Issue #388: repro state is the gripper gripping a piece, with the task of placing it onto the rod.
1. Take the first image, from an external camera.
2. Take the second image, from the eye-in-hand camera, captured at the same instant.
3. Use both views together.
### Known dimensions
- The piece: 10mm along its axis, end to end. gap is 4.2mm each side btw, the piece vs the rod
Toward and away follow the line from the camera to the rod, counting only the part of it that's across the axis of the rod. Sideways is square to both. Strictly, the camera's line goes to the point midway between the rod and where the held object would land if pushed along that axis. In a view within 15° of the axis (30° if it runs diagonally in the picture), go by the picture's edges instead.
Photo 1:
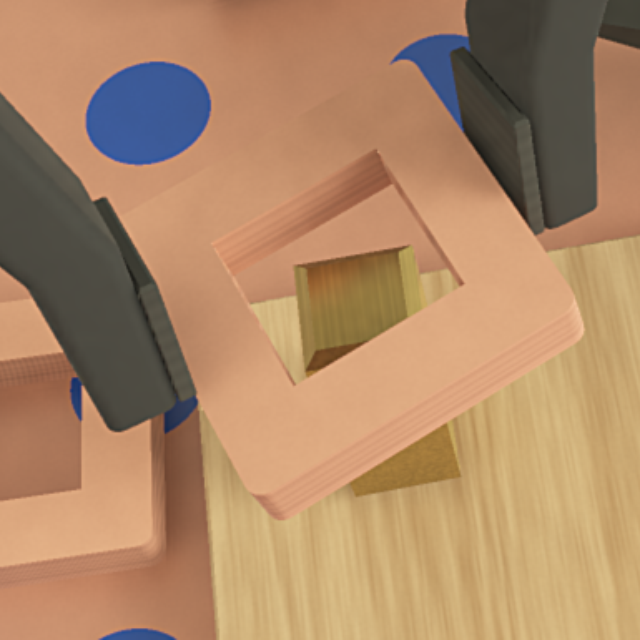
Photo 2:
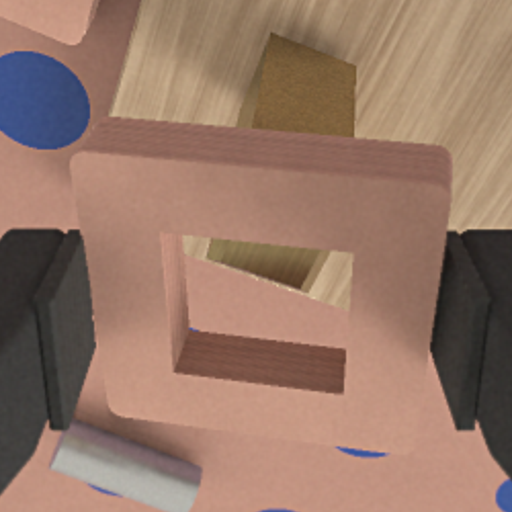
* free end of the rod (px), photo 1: (357, 300)
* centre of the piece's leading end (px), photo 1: (354, 295)
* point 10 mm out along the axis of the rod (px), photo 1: (346, 266)
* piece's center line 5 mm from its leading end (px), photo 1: (345, 279)
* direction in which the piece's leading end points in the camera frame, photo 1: [0.08, 0.49, 0.87]
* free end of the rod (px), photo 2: (275, 244)
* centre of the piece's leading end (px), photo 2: (269, 274)
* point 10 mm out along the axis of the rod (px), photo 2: (270, 287)
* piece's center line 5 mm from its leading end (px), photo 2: (262, 295)
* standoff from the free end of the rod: 5.0 mm
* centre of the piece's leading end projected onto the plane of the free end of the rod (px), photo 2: (271, 253)
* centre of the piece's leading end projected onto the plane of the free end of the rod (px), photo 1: (359, 312)

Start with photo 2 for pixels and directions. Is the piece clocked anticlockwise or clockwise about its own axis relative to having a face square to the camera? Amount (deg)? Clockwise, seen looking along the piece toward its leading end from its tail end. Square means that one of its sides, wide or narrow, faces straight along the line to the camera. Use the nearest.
13.2° anticlockwise

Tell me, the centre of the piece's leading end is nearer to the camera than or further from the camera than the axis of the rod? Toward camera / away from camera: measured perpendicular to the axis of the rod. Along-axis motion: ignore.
further

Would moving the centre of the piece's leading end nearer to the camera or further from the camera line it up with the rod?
nearer

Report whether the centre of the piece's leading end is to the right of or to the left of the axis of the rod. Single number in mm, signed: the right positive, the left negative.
-0.4

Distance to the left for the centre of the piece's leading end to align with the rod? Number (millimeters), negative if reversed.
-0.4

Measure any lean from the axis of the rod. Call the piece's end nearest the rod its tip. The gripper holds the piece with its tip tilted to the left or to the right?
The tip is tilted to the right.

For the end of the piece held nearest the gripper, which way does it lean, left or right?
left

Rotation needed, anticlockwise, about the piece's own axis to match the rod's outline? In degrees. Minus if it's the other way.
-20.8

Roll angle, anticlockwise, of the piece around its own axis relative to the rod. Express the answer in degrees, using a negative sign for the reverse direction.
20.8
